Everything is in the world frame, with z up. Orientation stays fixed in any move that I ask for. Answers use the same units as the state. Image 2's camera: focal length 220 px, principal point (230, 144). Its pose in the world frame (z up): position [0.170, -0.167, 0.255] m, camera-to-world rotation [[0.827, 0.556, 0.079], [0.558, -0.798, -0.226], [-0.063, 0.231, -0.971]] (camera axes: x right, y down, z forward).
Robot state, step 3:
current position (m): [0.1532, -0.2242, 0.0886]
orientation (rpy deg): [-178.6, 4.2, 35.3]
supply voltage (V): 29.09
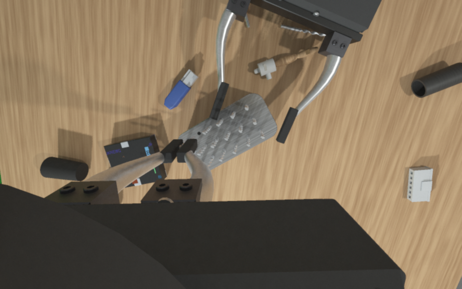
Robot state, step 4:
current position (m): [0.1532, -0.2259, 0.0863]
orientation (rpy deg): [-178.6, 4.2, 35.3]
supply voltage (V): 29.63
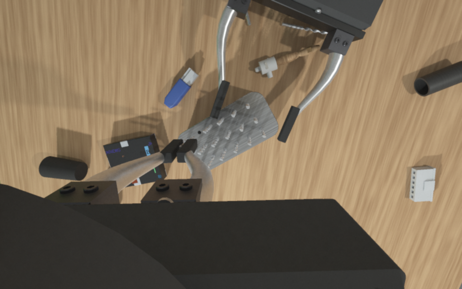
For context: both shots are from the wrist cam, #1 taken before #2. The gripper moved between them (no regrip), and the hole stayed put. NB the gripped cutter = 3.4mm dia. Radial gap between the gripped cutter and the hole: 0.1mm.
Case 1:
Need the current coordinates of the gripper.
[0.1532, -0.2259, 0.0863]
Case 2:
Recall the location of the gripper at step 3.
[0.1532, -0.2242, 0.0886]
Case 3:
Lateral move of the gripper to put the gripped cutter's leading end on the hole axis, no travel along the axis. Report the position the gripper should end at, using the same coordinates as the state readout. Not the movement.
[0.1534, -0.2233, 0.0863]
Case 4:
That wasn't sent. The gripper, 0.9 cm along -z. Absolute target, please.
[0.1532, -0.2259, 0.0773]
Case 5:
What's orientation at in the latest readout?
[-178.6, 4.2, 35.3]
